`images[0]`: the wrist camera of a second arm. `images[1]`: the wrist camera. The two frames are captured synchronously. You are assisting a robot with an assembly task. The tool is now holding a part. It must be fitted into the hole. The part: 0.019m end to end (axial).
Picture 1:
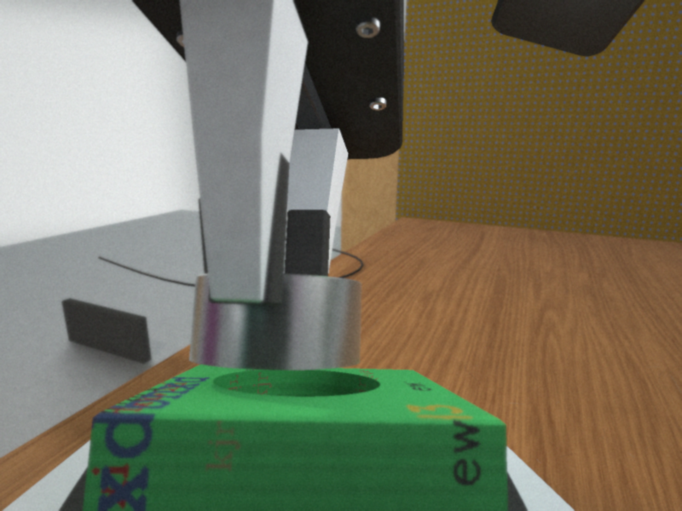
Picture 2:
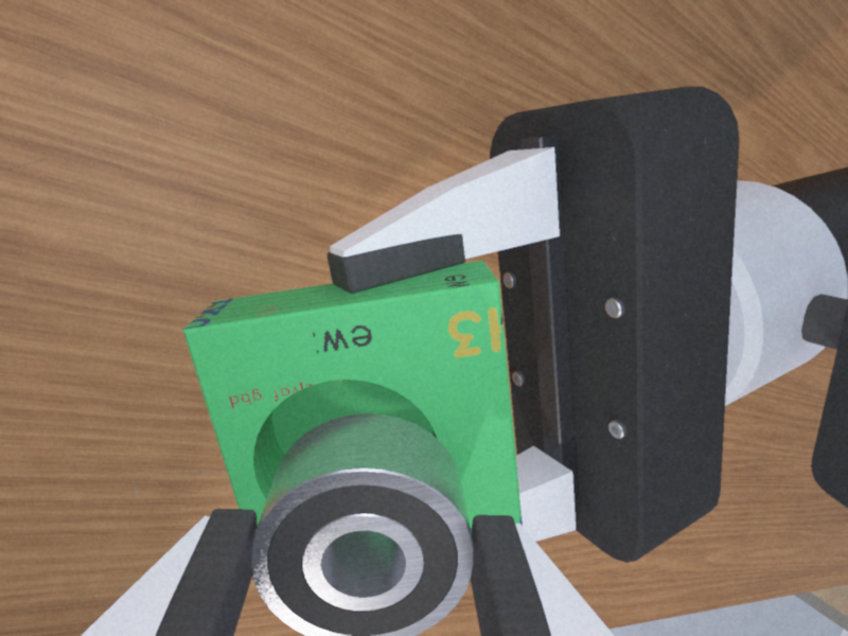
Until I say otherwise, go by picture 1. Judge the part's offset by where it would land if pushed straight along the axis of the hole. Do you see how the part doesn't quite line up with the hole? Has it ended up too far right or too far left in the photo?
It's ended up too far left.
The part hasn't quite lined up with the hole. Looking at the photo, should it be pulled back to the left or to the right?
It should be pulled back to the right.
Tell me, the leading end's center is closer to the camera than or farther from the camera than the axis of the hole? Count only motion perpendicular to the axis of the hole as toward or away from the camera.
Closer
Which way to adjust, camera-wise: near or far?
Far.
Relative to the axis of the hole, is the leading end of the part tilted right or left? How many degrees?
0°
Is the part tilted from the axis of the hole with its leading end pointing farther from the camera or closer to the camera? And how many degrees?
0°
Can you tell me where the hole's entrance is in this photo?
x=298, y=380
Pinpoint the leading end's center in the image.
x=277, y=359
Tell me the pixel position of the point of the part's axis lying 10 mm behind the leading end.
x=279, y=317
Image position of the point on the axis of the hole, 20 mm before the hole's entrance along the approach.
x=301, y=299
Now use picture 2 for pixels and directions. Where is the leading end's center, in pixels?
x=368, y=496
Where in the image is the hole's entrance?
x=348, y=464
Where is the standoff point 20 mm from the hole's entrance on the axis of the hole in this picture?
x=339, y=527
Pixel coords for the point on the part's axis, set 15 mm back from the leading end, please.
x=364, y=548
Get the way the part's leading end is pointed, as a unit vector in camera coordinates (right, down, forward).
[-0.05, -0.33, 0.94]
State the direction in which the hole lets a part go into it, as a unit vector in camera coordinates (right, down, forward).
[-0.06, -0.32, 0.94]
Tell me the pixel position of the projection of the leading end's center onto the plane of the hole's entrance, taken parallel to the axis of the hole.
x=369, y=481
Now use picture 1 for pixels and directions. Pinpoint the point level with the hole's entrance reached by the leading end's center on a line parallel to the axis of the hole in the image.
x=275, y=382
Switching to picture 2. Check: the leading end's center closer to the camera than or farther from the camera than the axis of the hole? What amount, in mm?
Farther, 4 mm
